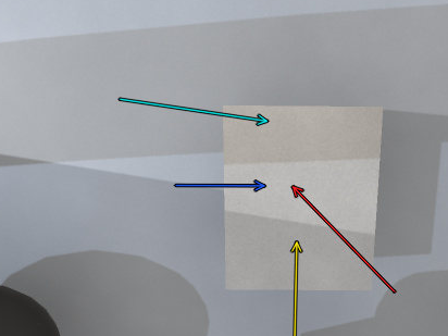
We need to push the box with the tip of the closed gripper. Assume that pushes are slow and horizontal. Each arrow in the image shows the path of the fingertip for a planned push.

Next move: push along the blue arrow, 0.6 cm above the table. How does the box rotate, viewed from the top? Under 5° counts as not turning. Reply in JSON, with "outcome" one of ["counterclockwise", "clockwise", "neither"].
{"outcome": "neither"}
